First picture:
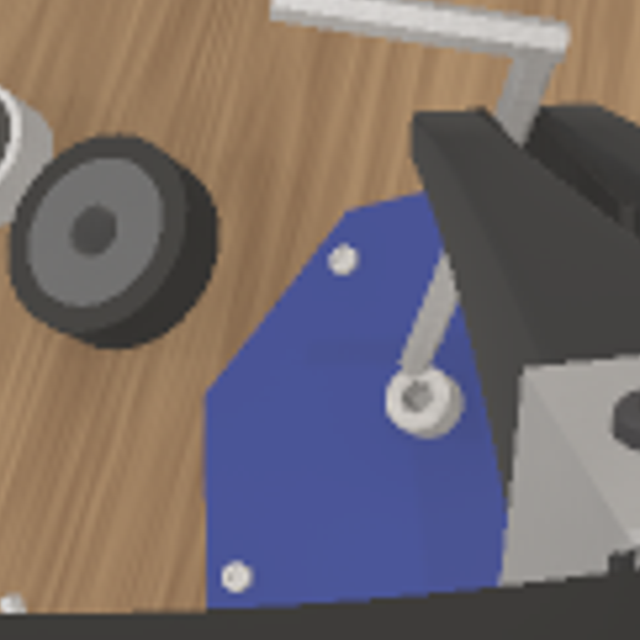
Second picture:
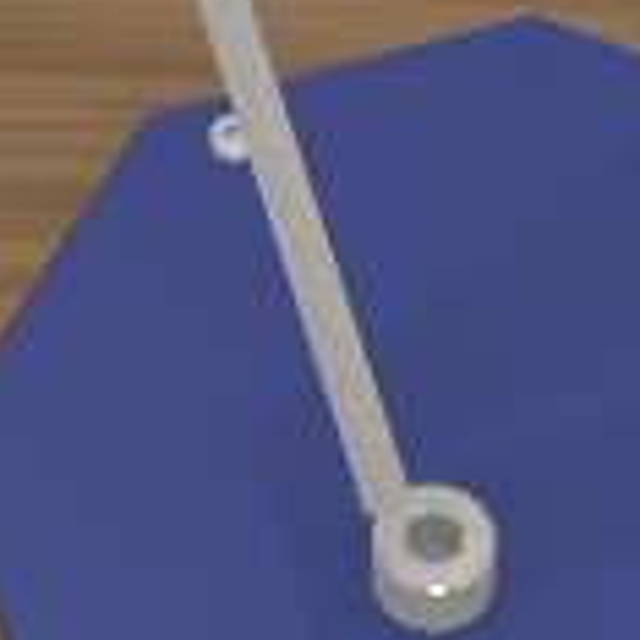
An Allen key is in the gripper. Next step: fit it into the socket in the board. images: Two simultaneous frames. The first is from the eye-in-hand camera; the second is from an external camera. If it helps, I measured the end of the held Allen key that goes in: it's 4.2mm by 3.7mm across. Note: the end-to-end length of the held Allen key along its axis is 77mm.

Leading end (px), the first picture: (413, 366)
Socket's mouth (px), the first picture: (416, 396)
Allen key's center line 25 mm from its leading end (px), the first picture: (448, 284)
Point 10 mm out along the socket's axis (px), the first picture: (389, 381)
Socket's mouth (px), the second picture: (433, 534)
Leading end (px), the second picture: (388, 502)
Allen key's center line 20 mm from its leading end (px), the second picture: (314, 278)
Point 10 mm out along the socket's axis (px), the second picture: (436, 464)
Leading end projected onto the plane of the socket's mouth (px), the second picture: (387, 530)
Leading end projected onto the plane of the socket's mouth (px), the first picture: (424, 372)
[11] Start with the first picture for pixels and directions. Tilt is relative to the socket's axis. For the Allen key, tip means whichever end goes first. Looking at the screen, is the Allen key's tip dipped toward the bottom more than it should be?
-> Yes
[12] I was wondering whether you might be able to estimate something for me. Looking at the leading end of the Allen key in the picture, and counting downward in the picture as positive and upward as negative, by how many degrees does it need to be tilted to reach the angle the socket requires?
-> -6.6°
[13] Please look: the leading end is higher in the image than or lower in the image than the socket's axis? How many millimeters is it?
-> 3.3 mm higher
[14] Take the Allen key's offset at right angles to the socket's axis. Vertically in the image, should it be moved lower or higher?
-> Lower
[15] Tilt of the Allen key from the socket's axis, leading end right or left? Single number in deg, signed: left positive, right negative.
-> 31.3
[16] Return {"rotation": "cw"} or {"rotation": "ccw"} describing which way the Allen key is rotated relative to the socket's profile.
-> {"rotation": "ccw"}
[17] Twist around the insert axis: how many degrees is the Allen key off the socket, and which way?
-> 12.7°, counterclockwise
